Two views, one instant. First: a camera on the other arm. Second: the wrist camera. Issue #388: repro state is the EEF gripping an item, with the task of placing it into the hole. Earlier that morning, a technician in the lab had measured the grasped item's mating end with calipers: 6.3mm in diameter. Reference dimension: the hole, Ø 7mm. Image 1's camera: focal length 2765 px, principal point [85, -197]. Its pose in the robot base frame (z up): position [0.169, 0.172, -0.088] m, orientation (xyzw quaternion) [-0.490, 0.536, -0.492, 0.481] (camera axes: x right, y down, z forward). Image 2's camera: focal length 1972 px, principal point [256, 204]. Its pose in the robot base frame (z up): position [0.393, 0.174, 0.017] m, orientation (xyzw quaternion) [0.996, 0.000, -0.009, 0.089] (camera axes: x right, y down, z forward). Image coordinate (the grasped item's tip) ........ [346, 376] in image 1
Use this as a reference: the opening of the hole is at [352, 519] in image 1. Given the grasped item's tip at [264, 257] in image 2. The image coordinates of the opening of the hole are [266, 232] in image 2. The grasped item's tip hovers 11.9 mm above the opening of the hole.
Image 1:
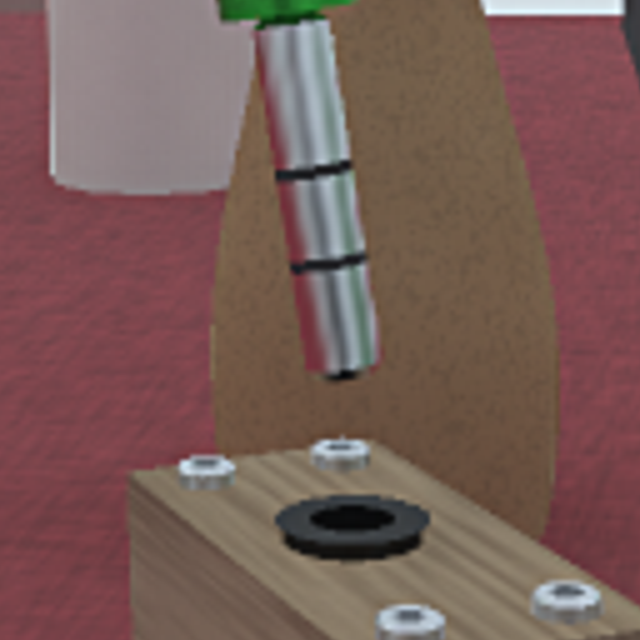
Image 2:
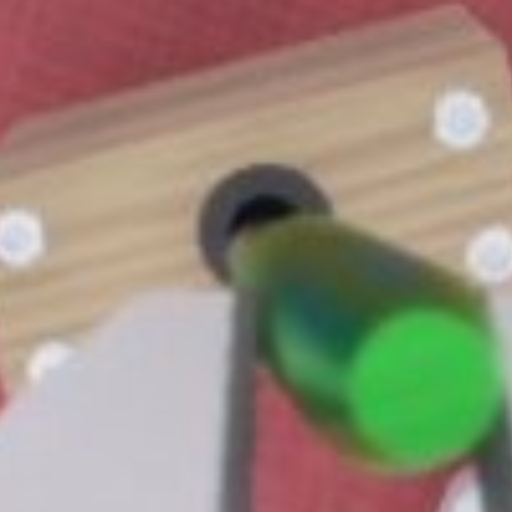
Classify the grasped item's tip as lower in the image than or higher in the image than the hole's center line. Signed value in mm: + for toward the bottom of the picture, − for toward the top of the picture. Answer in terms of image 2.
-0.1

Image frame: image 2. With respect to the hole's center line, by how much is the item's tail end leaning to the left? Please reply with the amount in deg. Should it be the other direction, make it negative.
-7

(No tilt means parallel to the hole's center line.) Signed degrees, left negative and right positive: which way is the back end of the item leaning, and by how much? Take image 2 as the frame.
+7°

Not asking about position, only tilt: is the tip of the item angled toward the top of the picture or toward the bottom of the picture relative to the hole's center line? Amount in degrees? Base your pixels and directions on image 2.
Down, 6 deg
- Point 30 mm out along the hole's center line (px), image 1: [341, 156]
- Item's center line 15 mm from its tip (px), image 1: [317, 193]
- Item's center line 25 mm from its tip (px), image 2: [302, 288]
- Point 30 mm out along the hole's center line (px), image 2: [261, 307]
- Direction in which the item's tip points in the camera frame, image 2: [-0.11, -0.06, 0.99]
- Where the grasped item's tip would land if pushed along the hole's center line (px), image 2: [266, 230]
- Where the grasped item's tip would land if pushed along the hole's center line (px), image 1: [350, 519]
